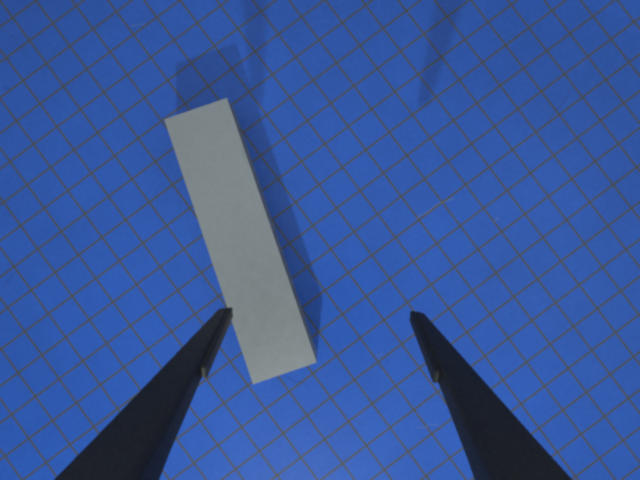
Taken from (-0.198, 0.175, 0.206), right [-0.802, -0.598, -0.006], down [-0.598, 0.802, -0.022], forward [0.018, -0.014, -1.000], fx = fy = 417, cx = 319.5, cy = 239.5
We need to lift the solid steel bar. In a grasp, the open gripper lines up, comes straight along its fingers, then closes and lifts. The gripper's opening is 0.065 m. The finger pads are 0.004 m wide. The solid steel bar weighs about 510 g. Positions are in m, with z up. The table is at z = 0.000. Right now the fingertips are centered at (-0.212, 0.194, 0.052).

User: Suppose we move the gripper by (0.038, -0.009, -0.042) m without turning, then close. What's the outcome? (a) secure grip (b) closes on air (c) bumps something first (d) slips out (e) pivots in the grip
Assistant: a

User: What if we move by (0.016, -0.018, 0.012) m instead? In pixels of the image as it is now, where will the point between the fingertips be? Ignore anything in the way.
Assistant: (316, 248)

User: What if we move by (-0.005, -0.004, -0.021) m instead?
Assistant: (337, 304)
